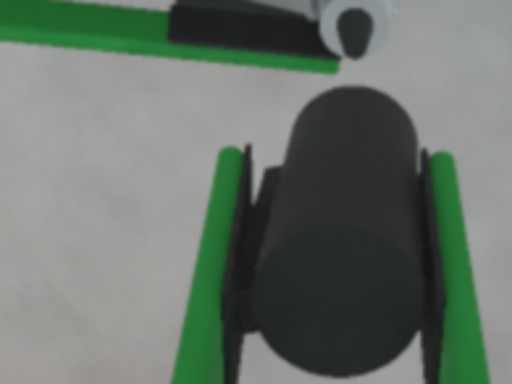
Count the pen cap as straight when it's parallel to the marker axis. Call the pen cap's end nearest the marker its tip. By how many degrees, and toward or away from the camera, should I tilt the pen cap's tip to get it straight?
6 degrees, toward the camera.
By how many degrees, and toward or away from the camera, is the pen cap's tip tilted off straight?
6 degrees, away from the camera.
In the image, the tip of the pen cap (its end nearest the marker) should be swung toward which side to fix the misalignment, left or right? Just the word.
left
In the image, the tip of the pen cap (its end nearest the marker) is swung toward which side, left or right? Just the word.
right
